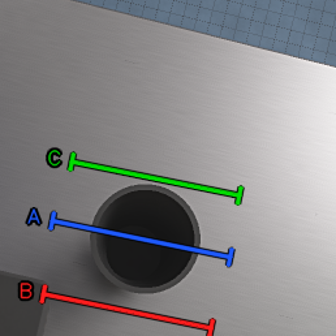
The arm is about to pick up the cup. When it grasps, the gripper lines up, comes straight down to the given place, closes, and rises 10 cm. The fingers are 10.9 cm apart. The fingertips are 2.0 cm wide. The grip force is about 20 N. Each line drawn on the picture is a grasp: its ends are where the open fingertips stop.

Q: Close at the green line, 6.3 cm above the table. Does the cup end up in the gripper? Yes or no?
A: No
